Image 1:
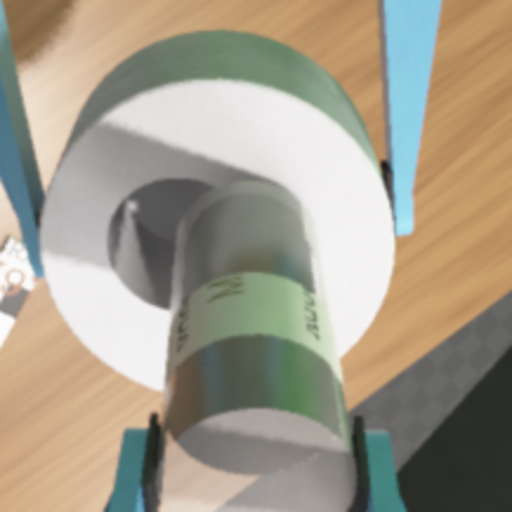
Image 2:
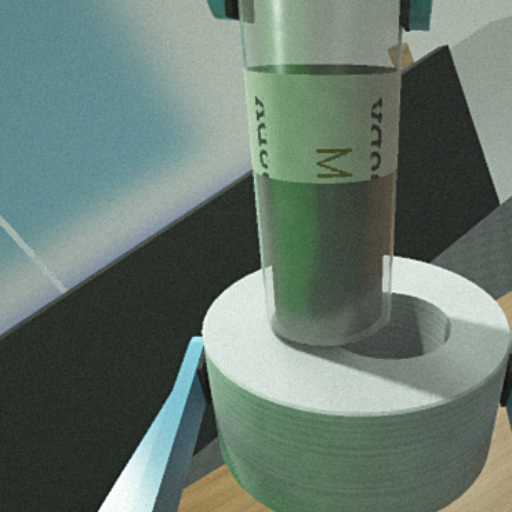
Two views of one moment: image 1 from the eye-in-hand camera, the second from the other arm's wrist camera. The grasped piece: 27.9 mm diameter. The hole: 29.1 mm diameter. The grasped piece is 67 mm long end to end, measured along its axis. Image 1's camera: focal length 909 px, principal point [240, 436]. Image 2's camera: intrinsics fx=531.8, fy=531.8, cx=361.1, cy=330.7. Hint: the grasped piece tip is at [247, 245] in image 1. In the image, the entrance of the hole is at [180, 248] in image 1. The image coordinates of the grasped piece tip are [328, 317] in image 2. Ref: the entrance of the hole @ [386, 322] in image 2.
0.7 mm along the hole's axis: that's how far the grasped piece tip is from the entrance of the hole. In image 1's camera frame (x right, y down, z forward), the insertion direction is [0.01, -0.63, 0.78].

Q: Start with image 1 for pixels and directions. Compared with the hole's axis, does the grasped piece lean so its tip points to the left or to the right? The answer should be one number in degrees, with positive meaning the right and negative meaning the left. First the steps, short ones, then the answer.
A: Tip at [247, 245]
50 mm back along its center line: [253, 407]
If it were straight, that would be at [248, 397]
The difference has a component of 6.7 px to the right
At about 6.56 px/mm, that's 6.7 / 6.56 = 1.0 mm
Its back end leans asin(1.0 / 50) = 1° that way, so its tip points to the left
=> -1
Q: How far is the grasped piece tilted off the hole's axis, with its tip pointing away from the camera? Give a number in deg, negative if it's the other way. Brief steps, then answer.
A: If it were straight, the grasped piece would be seen about 27° from end-on
It's seen about 29° from end-on
Its back end leans 29 - 27 = 2° further from the camera, so its tip points nearer to the camera
=> -2
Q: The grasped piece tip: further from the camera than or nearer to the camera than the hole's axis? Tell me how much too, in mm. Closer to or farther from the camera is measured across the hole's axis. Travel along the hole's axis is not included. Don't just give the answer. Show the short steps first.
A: Image 1: tip at [247, 245], hole at [180, 248]
Image 2: tip at [328, 317], hole at [386, 322]
Let g be the gap along the axis, d the offset away from image 1's camera, and s the offset to the right in image 1
s ≈ 13.0 mm
In image 1 it looks -2.4 mm out along the axis: 0.46 g + 0.88 d - 0.07 s = -2.4
In image 2 it looks 0.4 mm out along the axis: 0.86 g + 0.51 d + 0.07 s = 0.4
Solving: g = 0.6 mm, d = -2.0 mm
=> Nearer, 2.0 mm
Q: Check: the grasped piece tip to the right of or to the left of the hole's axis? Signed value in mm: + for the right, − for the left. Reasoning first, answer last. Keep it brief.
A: Tip at [247, 245], hole at [180, 248]
Gap along the axis ≈ 0.7 mm
Pushed straight in, it lands at [247, 243]
Its miss has a component of 66.6 px to the right
Scale that way ≈ 5.12 px/mm
Offset = 66.6 / 5.12 = 13.0 mm
=> 13.0
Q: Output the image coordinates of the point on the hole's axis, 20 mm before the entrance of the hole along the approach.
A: [174, 300]
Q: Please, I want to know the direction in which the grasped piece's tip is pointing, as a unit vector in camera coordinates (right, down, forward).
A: [-0.01, -0.66, 0.75]
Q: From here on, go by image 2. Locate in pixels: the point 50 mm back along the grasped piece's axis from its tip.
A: [323, 71]
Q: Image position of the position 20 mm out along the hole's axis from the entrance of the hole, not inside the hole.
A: [391, 239]
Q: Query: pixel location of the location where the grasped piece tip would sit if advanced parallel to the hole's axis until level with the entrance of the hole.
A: [328, 319]
